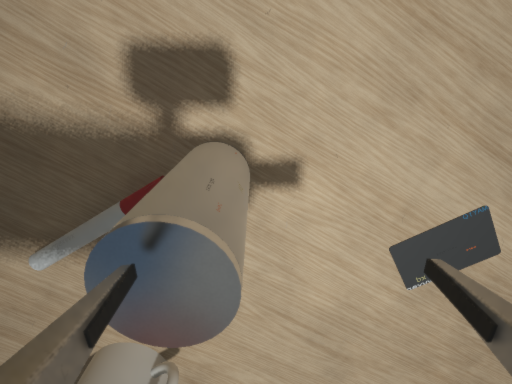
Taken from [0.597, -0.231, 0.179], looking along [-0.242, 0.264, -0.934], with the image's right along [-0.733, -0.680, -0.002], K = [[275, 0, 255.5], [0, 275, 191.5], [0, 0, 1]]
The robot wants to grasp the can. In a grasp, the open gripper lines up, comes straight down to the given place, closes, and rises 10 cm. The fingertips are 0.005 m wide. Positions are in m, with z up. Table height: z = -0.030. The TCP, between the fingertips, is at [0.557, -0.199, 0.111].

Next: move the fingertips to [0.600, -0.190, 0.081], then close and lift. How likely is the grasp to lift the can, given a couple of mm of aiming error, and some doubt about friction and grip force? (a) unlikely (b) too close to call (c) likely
a

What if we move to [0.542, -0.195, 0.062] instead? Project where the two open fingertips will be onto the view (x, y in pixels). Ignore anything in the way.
[199, 230] and [378, 226]

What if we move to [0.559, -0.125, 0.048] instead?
[106, 278] and [254, 276]

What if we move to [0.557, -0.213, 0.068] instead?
[195, 188] and [396, 184]

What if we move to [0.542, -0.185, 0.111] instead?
[152, 322] and [416, 318]

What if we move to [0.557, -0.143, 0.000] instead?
[155, 221] and [273, 219]

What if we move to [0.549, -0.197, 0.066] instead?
[189, 222] and [376, 218]

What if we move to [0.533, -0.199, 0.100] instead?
[204, 290] and [448, 286]

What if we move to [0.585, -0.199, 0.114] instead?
[44, 219] and [370, 212]
